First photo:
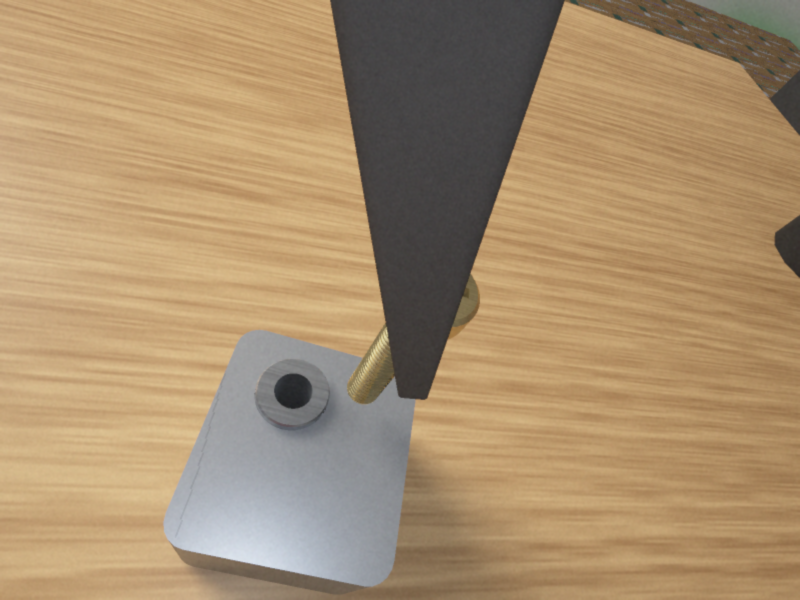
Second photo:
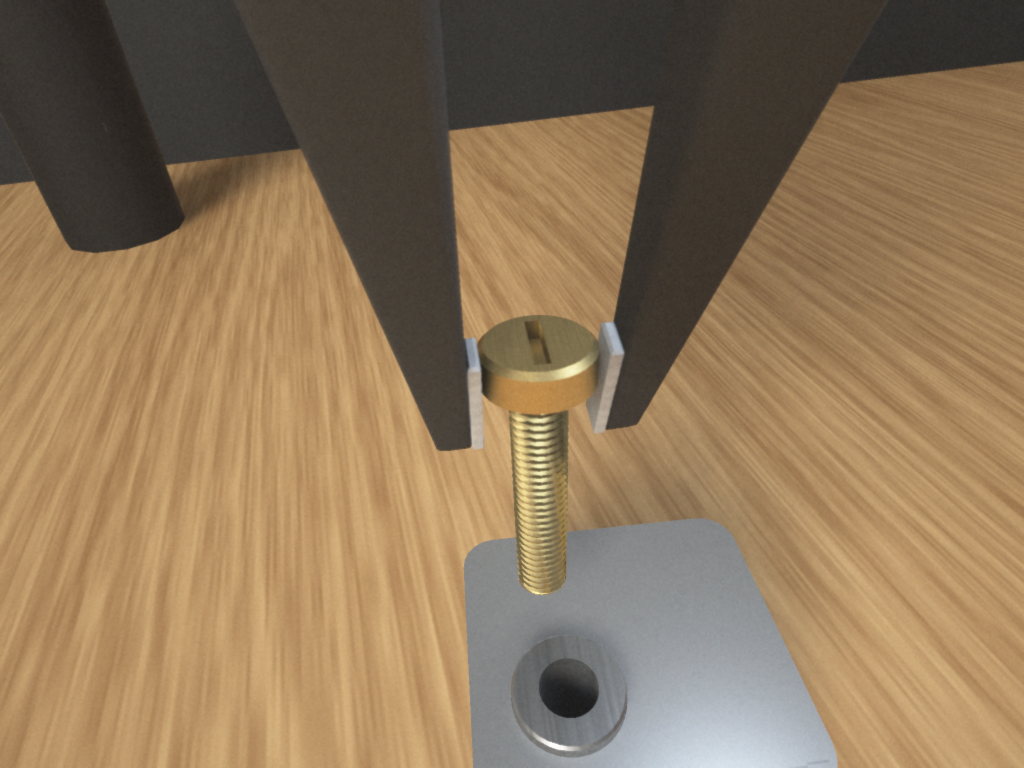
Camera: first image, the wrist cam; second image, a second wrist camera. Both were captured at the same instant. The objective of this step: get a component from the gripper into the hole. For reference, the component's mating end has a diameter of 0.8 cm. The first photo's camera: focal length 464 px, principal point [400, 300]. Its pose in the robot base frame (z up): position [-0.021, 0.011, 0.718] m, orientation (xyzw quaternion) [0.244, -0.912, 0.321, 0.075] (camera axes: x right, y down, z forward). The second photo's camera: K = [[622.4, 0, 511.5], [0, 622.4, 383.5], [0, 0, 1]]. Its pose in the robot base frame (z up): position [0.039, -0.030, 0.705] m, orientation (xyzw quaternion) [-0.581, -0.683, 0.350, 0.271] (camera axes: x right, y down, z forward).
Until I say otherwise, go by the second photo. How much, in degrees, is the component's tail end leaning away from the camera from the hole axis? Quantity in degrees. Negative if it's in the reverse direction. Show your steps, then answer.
If it were straight, the component would be seen about 35° from end-on
It's seen about 38° from end-on
Its tail end leans 38 - 35 = 3° away from the camera, so its tip points toward the camera
Answer: 3
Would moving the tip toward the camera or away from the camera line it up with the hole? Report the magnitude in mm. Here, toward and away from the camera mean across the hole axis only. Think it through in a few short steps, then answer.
The second photo: tip at [542, 575], hole at [568, 687]
The first photo: tip at [362, 389], hole at [293, 390]
Let g be the gap along the axis, d the offset away from the second photo's camera, and s the offset to the right in the second photo
s ≈ -4.3 mm
In the second photo it looks 15.9 mm out along the axis: 0.45 g + 0.89 d + 0.04 s = 15.9
In the first photo it looks 15.2 mm across the axis (right is positive): 0.98 d - 0.18 s = 15.2
Solving: g = 6.6 mm, d = 14.7 mm
Answer: Toward, 14.7 mm
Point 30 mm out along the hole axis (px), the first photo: [312, 327]
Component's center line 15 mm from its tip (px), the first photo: [382, 361]
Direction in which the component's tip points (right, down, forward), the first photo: [-0.34, 0.53, 0.77]
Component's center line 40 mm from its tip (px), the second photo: [537, 369]
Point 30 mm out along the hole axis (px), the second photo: [573, 563]
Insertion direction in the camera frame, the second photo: [0.04, 0.79, 0.61]
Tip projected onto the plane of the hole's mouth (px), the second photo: [542, 599]
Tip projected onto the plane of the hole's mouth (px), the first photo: [356, 399]
